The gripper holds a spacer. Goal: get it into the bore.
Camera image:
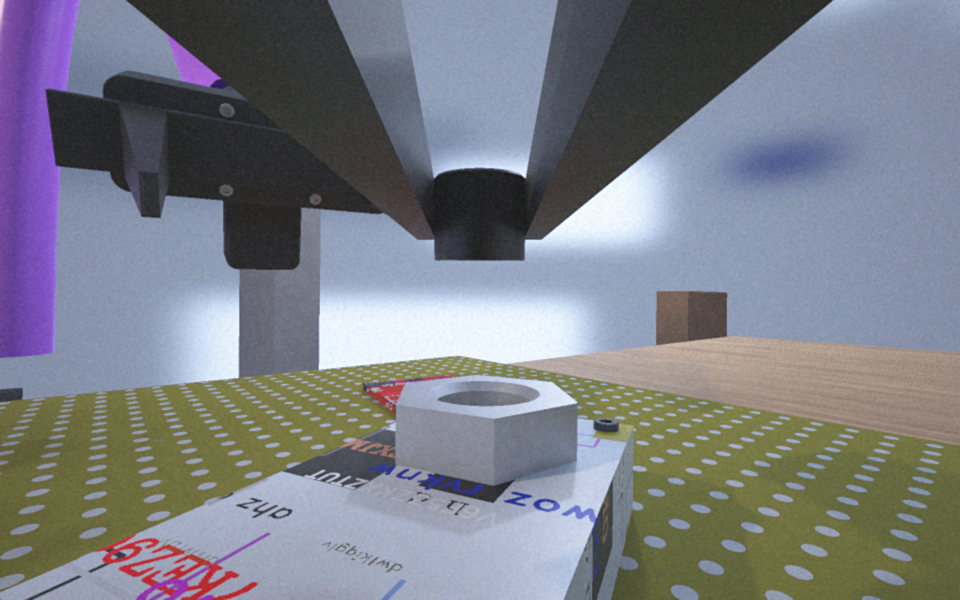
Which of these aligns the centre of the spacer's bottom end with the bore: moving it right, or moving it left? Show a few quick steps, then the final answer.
Bottom at [479, 260], bore at [483, 392]
Gap along the axis ≈ 27.0 mm
Pushed straight in, it lands at [478, 392]
Its miss has a component of 5.3 px left
Scale that way ≈ 4.87 px/mm
Offset = 5.3 / 4.87 = 1.1 mm
Answer: right

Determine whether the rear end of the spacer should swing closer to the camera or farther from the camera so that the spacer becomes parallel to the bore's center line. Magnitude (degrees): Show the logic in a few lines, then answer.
If it were straight, the spacer would be seen about 95° from end-on
It's seen about 91° from end-on
Its rear end leans 95 - 91 = 4° closer to the camera, so its bottom points farther from the camera
Answer: 4° farther

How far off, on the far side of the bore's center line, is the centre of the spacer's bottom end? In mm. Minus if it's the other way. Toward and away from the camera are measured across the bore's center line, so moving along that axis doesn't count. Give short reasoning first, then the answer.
Bottom at [479, 260], bore at [483, 392]
Gap along the axis ≈ 27.0 mm
Pushed straight in, it lands at [478, 392]
Its miss has a component of 0.4 px closer to the camera
Scale that way ≈ 1.08 px/mm
Offset = 0.4 / 1.08 = 0.4 mm
Answer: -0.4
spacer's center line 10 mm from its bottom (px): [479, 211]
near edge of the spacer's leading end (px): [479, 259]
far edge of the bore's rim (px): [483, 382]
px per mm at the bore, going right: 4.9
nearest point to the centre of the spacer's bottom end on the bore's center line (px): [485, 260]
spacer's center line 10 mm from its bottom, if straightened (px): [480, 211]
